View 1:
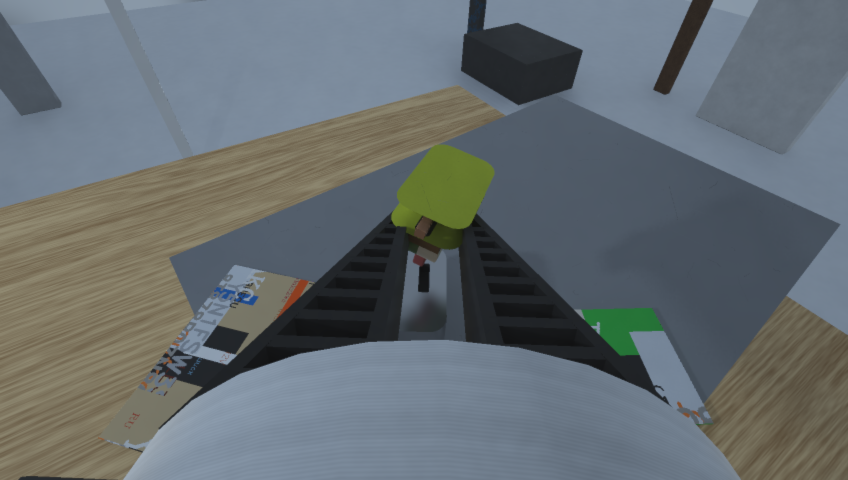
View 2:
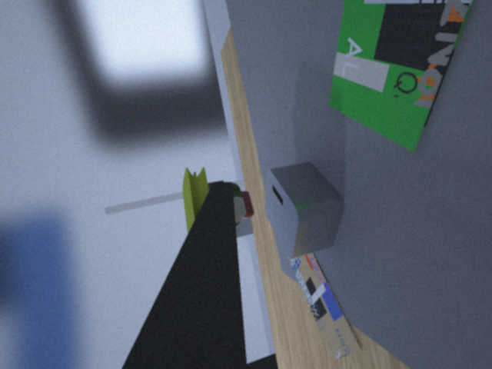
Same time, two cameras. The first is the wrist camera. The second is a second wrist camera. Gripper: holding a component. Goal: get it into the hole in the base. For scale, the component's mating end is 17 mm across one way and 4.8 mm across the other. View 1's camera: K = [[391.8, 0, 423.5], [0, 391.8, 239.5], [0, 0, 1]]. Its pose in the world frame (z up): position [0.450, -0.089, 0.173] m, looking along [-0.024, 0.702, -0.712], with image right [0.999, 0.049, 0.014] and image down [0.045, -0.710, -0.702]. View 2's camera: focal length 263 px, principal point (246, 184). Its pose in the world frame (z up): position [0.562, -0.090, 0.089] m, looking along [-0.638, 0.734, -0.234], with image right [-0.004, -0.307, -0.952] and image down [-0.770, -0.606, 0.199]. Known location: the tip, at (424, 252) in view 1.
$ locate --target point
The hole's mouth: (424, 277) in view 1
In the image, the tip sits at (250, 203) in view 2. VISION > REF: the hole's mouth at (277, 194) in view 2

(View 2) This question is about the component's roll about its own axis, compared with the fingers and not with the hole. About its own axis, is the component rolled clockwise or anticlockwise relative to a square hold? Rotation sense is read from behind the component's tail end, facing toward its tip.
Clockwise
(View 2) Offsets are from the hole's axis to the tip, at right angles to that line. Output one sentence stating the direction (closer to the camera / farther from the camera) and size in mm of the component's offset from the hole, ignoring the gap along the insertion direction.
The component is 2 mm closer to the camera.
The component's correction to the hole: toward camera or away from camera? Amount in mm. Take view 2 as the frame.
Away from camera, 2 mm.
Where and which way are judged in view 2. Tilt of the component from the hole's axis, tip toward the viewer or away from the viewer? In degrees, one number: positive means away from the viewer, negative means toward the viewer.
9
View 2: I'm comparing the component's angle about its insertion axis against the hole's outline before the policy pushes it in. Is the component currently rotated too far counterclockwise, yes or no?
No.
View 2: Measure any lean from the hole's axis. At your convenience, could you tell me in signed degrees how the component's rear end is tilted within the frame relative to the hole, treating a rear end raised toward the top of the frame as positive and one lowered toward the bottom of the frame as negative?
+9°
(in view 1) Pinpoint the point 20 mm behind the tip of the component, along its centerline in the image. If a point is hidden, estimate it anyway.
(436, 219)
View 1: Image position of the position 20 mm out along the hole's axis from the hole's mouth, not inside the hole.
(424, 248)
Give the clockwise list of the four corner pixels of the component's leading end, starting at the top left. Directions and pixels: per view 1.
(426, 238), (435, 243), (422, 266), (412, 262)
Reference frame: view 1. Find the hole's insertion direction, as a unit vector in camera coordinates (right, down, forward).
[-0.01, 0.70, 0.71]
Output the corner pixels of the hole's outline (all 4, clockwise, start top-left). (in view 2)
(272, 184), (283, 200), (282, 206), (272, 189)
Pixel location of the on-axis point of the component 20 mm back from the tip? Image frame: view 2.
(219, 205)
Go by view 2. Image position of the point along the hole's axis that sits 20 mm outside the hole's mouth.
(248, 201)
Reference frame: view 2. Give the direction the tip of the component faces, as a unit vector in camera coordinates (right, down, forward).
[0.93, -0.02, 0.37]
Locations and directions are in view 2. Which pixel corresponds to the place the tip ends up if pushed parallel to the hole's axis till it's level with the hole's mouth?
(278, 197)
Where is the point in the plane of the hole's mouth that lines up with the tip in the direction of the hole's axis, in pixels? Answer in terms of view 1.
(423, 281)
